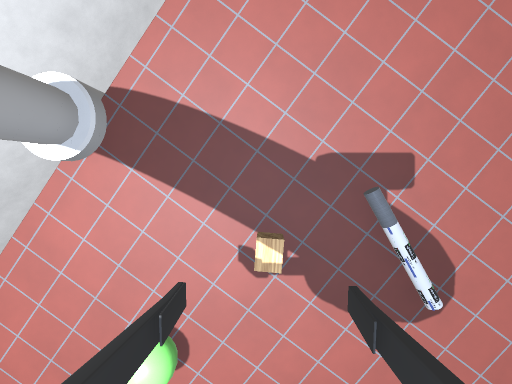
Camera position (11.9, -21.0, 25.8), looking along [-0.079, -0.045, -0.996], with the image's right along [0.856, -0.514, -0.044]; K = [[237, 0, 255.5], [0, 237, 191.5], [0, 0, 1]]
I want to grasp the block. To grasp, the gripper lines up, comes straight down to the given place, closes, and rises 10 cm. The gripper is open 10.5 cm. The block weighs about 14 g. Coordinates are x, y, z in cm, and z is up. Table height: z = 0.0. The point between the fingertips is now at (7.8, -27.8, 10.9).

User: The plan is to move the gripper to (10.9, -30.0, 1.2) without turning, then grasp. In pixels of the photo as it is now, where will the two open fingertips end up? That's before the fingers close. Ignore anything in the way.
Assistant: (251, 251) and (352, 252)

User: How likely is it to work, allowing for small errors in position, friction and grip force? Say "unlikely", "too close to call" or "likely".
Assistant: likely
